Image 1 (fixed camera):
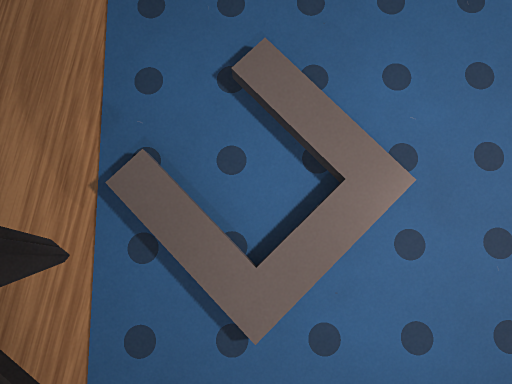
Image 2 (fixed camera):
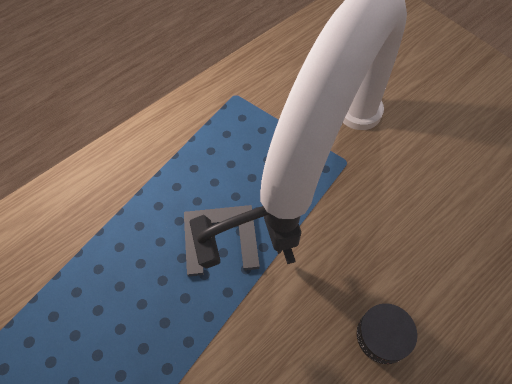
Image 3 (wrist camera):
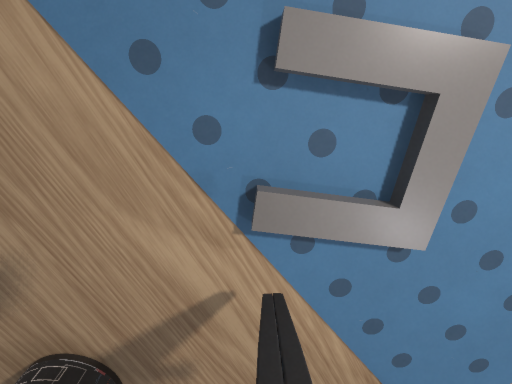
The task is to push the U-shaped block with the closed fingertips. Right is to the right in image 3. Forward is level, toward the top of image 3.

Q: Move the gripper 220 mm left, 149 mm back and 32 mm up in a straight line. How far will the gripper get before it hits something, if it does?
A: All the way
